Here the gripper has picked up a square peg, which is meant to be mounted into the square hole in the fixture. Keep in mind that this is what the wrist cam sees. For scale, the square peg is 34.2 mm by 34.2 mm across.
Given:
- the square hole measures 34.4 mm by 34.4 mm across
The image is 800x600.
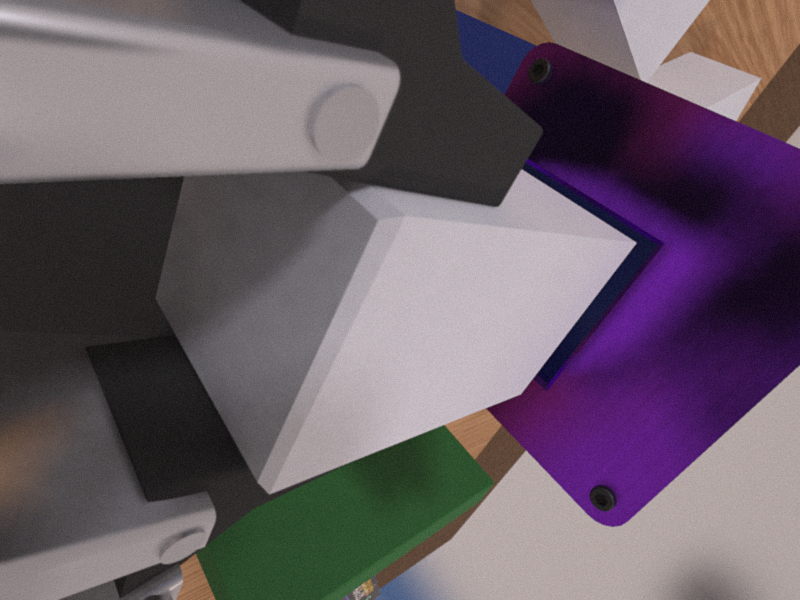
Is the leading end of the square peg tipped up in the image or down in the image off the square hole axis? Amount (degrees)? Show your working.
Leading end at (506, 269)
50 mm back along its center line: (288, 270)
If it were straight, that would be at (289, 271)
The difference has a component of 0.5 px up in the image
At about 8.5 px/mm, that's 0.5 / 8.5 = 0.1 mm
Its back end leans asin(0.1 / 50) = 0° that way
Answer: 0°
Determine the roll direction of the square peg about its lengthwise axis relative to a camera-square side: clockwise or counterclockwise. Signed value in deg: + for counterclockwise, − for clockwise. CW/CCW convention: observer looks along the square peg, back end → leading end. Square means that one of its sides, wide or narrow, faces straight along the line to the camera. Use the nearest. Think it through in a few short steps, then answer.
Across its leading end, its midline runs from (467, 331) to (552, 196)
Square to the camera, that would run from (505, 349) to (507, 186)
So it's rolled about 35° clockwise
Answer: -35
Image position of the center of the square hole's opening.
(529, 268)
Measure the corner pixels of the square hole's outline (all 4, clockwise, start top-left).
(512, 155), (656, 244), (545, 385), (438, 286)
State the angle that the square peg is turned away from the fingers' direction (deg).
0°
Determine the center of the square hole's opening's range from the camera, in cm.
10.3 cm
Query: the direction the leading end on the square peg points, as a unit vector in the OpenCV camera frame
[0.68, -0.06, 0.73]
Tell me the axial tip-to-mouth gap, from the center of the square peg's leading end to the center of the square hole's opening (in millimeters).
9.2 mm
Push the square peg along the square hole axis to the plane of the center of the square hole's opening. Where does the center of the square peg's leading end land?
(529, 268)
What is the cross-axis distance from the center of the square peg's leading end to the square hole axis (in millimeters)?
0.0 mm
